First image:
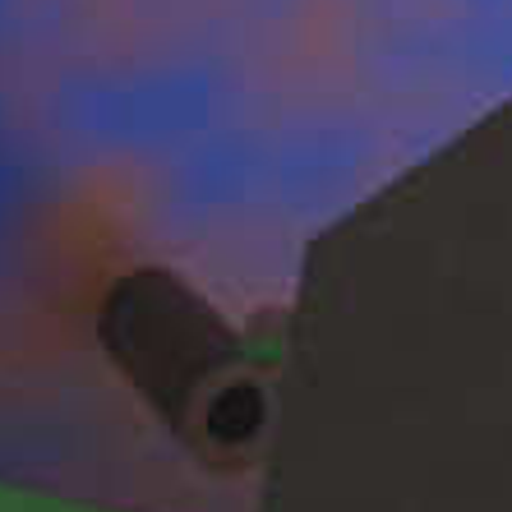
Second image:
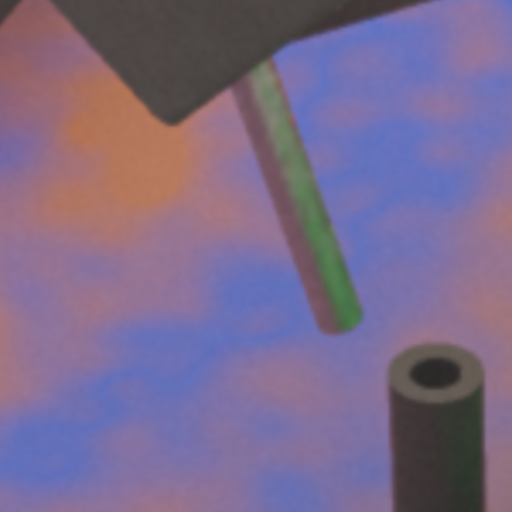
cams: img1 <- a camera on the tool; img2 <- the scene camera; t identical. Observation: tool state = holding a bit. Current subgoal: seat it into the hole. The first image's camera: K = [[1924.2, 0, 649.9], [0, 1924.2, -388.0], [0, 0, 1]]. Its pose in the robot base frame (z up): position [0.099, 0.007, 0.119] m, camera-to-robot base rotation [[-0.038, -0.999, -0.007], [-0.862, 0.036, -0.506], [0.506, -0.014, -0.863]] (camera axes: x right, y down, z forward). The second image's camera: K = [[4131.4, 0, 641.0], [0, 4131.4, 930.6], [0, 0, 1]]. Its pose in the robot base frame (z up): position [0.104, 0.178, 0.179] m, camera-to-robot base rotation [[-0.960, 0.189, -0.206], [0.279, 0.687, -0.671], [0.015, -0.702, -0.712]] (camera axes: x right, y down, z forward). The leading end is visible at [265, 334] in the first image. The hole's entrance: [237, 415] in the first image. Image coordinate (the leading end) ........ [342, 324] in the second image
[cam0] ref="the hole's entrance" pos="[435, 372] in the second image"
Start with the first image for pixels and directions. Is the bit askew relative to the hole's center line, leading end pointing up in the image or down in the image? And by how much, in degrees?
down, 14°
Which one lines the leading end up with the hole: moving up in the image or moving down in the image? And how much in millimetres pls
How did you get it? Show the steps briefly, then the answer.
Leading end at [265, 334], hole at [237, 415]
Gap along the axis ≈ 4.7 mm
Pushed straight in, it lands at [236, 307]
Its miss has a component of 108.8 px up in the image
Scale that way ≈ 18.69 px/mm
Offset = 108.8 / 18.69 = 5.8 mm
Answer: down, 5.8 mm
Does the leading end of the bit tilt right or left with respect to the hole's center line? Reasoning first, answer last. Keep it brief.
Leading end at [265, 334]
10 mm back along its center line: [368, 339]
If it were straight, that would be at [336, 400]
The difference has a component of 36.1 px right
At about 20.19 px/mm, that's 36.1 / 20.19 = 1.8 mm
Its tail end leans asin(1.8 / 10) = 10° that way, so its leading end points left
Answer: left
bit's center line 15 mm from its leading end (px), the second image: [266, 113]
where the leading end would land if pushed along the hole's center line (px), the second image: [345, 385]
